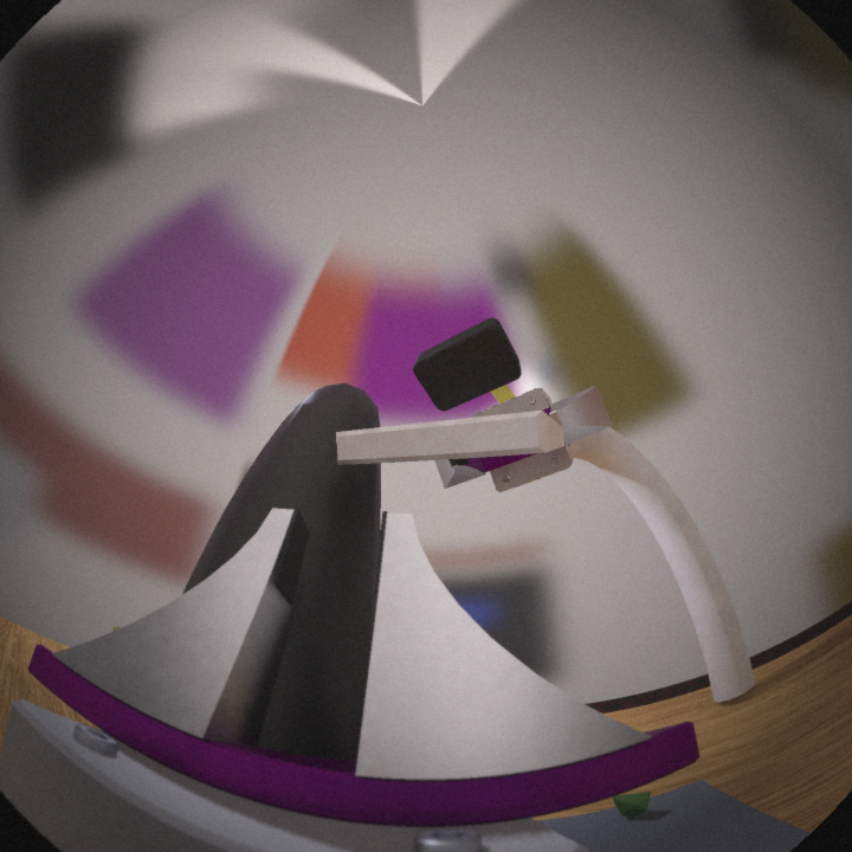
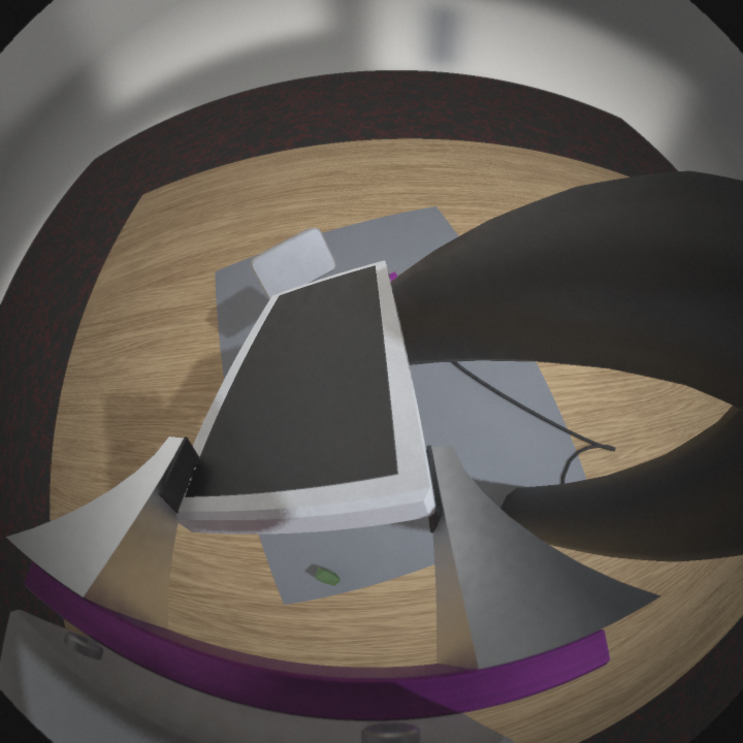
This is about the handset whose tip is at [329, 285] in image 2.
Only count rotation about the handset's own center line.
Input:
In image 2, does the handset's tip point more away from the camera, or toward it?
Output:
Away
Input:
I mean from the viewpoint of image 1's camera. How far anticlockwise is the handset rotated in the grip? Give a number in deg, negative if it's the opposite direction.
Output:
-16
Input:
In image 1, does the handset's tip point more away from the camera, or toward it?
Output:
Toward
